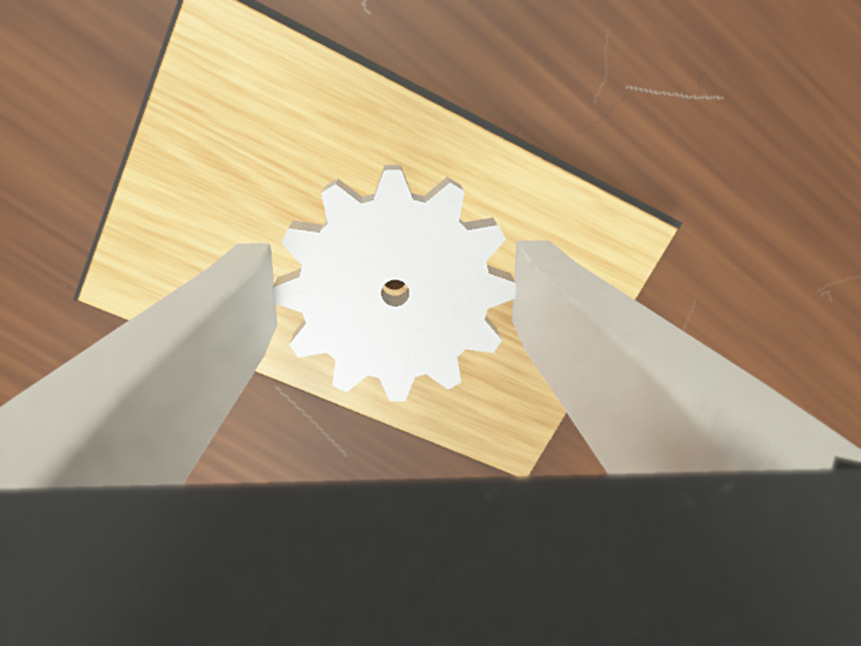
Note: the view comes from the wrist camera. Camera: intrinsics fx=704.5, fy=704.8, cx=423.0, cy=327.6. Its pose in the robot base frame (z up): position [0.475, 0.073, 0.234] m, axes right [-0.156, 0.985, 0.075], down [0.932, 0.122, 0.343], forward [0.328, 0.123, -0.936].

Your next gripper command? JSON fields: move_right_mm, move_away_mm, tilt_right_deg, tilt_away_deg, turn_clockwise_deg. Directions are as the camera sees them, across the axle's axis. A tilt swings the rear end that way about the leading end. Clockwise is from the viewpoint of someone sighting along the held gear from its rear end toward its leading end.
{"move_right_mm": 0.0, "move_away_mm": 0.1, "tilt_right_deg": 2, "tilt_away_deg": -2, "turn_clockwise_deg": 0}
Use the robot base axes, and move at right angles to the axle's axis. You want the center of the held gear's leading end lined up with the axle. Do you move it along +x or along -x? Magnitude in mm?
0.0 mm
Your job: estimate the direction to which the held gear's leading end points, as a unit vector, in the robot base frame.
[-0.04, 0.02, -1.00]
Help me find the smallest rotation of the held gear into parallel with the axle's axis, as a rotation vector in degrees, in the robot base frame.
[-1, -2, 0]
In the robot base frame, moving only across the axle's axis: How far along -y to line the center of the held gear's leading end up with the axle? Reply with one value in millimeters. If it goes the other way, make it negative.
0.0
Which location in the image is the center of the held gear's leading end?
[394, 282]
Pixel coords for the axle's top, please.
[394, 279]
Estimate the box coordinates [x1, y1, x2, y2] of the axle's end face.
[386, 271, 402, 287]
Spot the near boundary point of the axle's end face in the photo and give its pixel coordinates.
[393, 271]
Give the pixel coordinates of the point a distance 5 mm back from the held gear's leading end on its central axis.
[395, 289]
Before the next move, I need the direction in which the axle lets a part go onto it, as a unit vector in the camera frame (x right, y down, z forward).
[-0.07, -0.34, 0.94]
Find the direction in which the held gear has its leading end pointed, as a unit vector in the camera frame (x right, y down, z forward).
[-0.05, -0.37, 0.93]
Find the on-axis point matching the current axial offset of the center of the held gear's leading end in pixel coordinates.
[395, 282]
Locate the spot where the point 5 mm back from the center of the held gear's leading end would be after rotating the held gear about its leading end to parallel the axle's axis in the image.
[395, 288]
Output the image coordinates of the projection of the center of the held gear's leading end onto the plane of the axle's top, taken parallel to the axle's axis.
[394, 278]
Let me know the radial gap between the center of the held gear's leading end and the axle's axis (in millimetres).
0.1
